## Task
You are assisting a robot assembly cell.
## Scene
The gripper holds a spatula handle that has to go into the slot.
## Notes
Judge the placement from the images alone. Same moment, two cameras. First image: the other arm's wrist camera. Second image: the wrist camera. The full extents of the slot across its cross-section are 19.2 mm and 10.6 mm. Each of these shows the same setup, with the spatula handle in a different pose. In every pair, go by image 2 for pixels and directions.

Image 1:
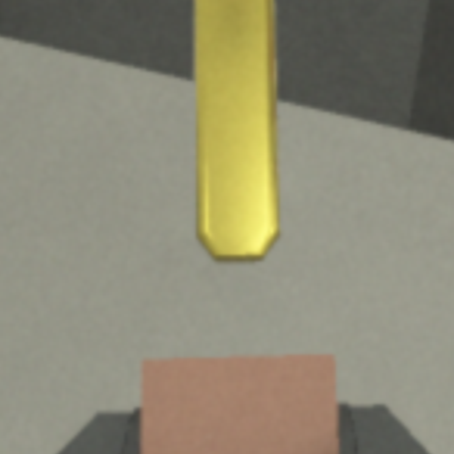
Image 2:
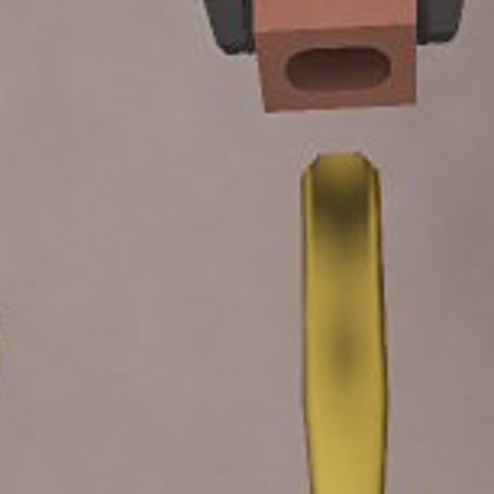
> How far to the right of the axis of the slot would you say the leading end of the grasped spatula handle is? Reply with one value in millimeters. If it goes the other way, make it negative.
0.0
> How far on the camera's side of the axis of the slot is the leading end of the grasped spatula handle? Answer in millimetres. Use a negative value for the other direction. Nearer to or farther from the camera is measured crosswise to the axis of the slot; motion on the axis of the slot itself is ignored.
0.0
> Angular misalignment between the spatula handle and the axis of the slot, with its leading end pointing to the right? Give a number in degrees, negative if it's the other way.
0
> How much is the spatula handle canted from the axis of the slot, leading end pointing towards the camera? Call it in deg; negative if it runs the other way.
0
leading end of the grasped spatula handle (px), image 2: x=339, y=158
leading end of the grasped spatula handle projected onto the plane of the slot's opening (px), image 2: x=337, y=69
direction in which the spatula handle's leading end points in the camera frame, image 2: [-0.01, -0.90, 0.44]

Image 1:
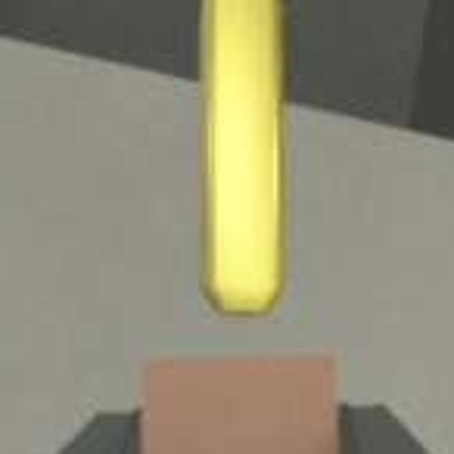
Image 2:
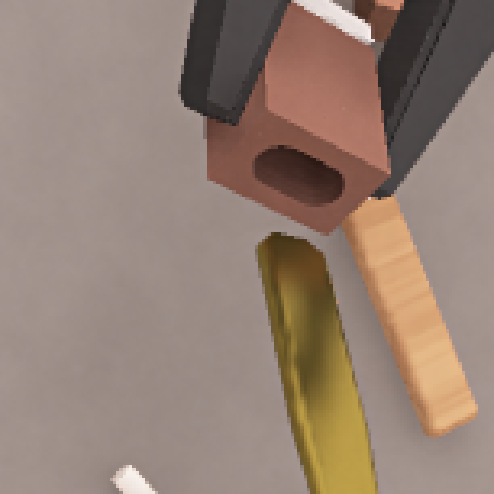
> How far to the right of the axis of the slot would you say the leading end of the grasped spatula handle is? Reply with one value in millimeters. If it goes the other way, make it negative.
-3.1
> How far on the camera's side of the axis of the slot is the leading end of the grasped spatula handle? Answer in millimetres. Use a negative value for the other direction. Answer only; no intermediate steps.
-3.4
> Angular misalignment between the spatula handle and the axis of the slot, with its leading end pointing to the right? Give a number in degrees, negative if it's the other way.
-5
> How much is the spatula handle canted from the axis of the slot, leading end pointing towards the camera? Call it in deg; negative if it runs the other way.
-8
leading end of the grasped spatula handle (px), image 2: x=287, y=241
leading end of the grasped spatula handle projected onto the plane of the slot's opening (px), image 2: x=284, y=191
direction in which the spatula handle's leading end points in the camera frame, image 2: [-0.15, -0.75, 0.64]

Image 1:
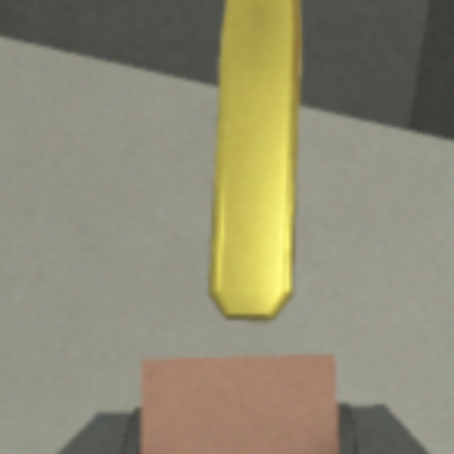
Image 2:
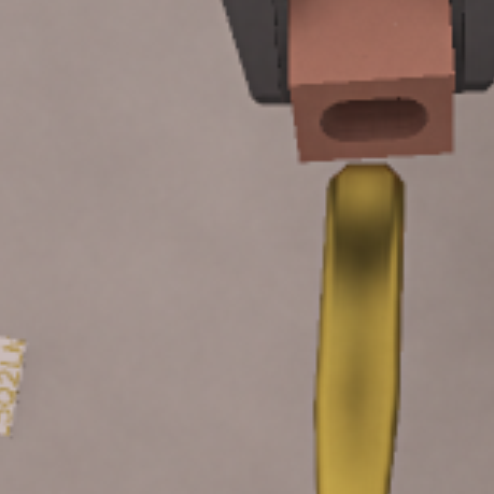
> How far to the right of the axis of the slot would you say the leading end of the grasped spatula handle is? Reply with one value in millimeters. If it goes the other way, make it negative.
-1.5
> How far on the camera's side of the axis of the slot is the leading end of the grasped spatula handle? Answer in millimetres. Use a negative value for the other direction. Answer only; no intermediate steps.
-0.5
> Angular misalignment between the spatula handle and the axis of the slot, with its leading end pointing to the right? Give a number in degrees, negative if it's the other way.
3
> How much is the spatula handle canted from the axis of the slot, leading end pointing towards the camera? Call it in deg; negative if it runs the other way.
-2
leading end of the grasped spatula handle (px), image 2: x=367, y=168
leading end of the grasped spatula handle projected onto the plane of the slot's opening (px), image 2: x=365, y=122
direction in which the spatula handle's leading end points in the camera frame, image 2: [0.05, -0.88, 0.46]

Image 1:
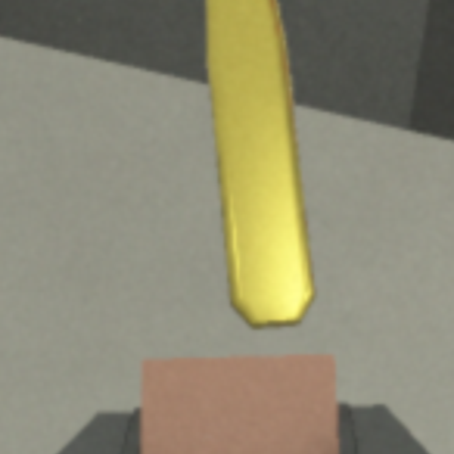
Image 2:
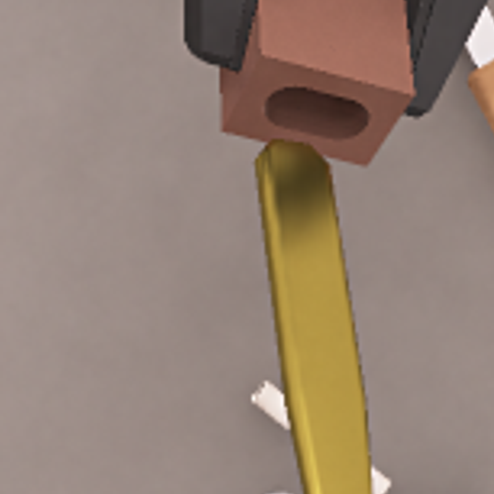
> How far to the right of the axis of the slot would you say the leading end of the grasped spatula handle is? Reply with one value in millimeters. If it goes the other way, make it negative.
-5.0
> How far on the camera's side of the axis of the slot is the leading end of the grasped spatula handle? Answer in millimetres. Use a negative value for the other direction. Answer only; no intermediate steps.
2.5
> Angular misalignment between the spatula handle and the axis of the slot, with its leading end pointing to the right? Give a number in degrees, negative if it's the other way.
-4
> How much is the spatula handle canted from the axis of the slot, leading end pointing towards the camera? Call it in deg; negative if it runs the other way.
2
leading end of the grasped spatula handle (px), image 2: x=290, y=146
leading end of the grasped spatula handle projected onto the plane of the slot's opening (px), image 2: x=287, y=105
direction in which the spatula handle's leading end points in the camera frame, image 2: [-0.12, -0.91, 0.39]
